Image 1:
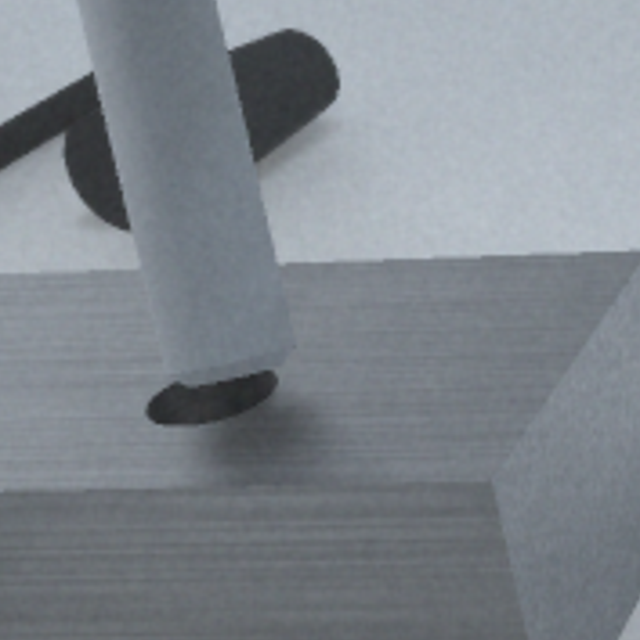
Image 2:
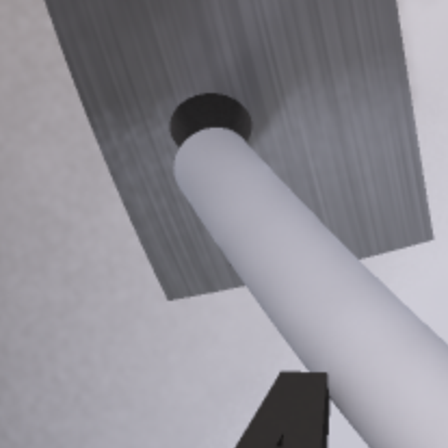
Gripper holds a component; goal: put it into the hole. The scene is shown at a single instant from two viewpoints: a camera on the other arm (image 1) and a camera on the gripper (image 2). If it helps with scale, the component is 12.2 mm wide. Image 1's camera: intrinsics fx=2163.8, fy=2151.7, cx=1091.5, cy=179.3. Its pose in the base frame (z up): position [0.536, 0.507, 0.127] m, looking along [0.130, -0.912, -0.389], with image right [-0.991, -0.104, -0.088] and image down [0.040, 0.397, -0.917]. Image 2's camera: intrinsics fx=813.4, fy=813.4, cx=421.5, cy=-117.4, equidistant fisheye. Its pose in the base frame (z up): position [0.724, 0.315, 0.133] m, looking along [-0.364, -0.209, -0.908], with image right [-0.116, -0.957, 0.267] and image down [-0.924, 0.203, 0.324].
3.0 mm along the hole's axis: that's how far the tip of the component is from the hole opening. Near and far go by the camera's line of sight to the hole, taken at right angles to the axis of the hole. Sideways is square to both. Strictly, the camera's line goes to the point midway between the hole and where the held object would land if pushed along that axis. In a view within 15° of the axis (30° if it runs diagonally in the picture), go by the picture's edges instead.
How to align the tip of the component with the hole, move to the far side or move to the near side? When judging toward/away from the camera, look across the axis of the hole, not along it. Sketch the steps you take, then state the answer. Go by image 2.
Image 2: tip at (209, 160), hole at (211, 127)
Image 1: tip at (235, 374), hole at (212, 395)
Let g be the gap along the axis, d the offset away from image 2's camera, and s the offset to the right in image 2
s ≈ -0.6 mm
In image 2 it looks 5.1 mm out along the axis: 0.59 g + 0.81 d = 5.1
In image 1 it looks 1.3 mm out along the axis: 0.91 g - 0.28 d + 0.3 s = 1.3
Solving: g = 2.9 mm, d = 4.2 mm
Answer: near side
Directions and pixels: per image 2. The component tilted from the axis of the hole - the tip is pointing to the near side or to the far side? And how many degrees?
far side, 13°
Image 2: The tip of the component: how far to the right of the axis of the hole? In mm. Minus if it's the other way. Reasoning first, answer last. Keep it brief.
Tip at (209, 160), hole at (211, 127)
Gap along the axis ≈ 3.0 mm
Pushed straight in, it lands at (208, 149)
Its miss has a component of 4.2 px left
Scale that way ≈ 6.5 px/mm
Offset = 4.2 / 6.5 = 0.6 mm
Answer: -0.6
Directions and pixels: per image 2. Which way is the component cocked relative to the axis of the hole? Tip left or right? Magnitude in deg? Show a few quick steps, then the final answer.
Tip at (209, 160)
50 mm back along its center line: (366, 348)
If it were straight, that would be at (242, 441)
The difference has a component of 132.5 px right
At about 9.73 px/mm, that's 132.5 / 9.73 = 13.6 mm
Its back end leans asin(13.6 / 50) = 16° that way, so its tip points left
Answer: left, 16°
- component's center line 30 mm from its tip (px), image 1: (165, 77)
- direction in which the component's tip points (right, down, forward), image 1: [0.20, 0.98, 0.07]
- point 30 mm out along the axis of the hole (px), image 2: (225, 268)
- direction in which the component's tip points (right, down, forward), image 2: [-0.53, -0.10, 0.84]
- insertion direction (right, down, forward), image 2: [-0.27, -0.32, 0.91]
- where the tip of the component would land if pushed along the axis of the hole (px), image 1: (242, 401)
